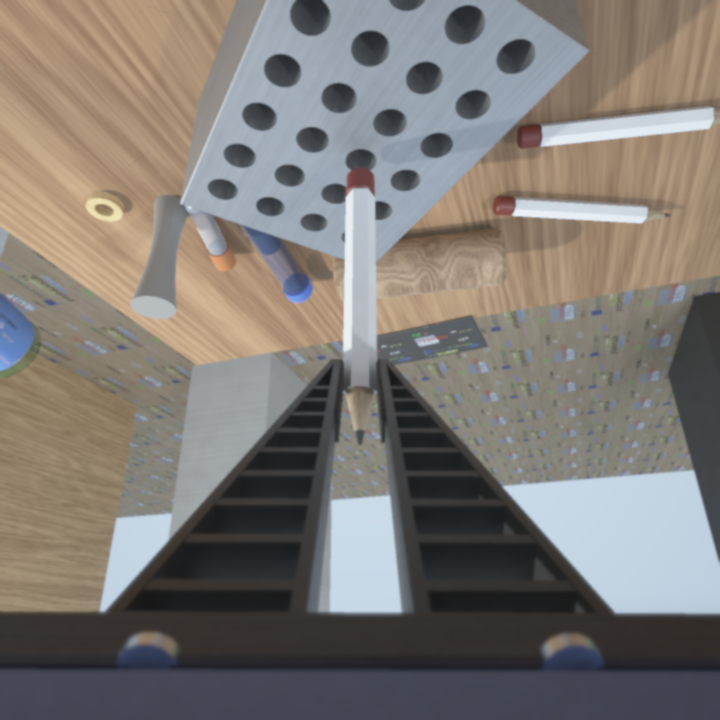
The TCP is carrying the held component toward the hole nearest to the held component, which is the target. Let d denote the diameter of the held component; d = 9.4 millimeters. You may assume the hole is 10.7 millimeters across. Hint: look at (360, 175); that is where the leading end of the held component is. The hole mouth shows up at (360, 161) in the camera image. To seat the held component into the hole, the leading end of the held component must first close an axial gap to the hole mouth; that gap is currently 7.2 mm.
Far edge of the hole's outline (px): (361, 172)
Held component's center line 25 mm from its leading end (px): (360, 236)
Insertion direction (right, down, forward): [-0.01, -0.90, 0.44]
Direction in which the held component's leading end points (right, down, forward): [0.00, -0.90, 0.44]
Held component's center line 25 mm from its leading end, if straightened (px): (361, 236)
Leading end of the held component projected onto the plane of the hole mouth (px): (360, 159)
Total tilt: 0 degrees
